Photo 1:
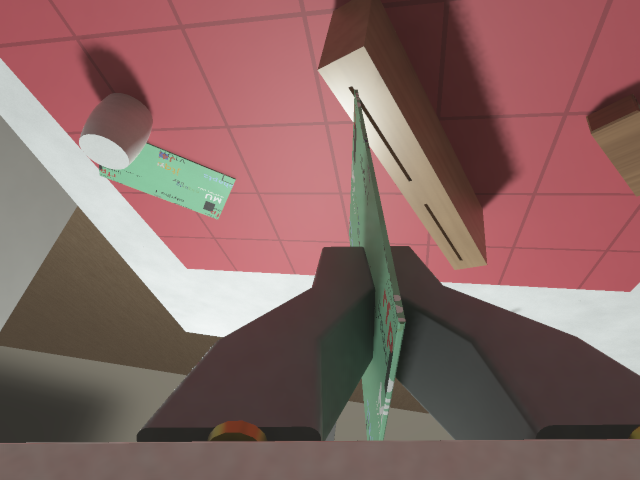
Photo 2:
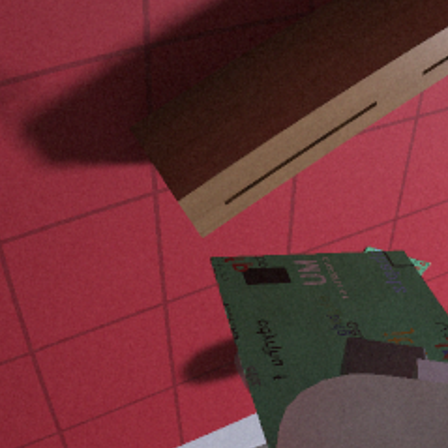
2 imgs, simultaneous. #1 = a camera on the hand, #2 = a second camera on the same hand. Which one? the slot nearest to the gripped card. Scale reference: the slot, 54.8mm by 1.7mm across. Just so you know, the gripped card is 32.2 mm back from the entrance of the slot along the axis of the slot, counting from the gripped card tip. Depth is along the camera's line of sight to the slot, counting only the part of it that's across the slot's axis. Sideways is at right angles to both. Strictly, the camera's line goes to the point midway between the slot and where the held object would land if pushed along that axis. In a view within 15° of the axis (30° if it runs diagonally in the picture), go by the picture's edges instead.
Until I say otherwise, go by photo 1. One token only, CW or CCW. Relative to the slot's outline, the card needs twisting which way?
CCW
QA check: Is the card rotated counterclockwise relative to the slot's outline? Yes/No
No
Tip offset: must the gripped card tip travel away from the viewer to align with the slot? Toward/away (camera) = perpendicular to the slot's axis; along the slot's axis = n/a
yes
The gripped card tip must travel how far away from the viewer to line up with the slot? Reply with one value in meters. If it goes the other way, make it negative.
0.0142
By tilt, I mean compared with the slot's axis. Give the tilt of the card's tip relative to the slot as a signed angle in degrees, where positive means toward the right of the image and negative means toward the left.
-9°
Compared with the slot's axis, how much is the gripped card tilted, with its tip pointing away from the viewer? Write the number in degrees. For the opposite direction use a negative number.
18
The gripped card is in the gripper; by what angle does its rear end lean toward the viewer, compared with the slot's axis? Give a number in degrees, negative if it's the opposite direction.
18
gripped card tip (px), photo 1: (352, 170)
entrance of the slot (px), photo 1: (383, 139)
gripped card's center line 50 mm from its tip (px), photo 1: (365, 275)
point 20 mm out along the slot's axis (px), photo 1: (380, 175)
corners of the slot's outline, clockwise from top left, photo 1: (349, 89), (353, 87), (411, 179), (408, 180)
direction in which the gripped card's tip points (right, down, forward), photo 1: [0.00, -0.64, 0.77]
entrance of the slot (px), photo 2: (302, 151)
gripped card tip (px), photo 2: (310, 254)
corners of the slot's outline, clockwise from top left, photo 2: (226, 200), (374, 102), (375, 106), (228, 203)
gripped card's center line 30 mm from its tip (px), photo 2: (344, 323)
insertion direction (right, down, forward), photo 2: [-0.56, -0.62, 0.54]
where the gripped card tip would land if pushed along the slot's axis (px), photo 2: (254, 185)
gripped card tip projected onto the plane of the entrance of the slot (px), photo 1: (362, 108)
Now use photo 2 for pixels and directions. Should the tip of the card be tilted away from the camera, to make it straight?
No
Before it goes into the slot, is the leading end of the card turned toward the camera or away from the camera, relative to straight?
away
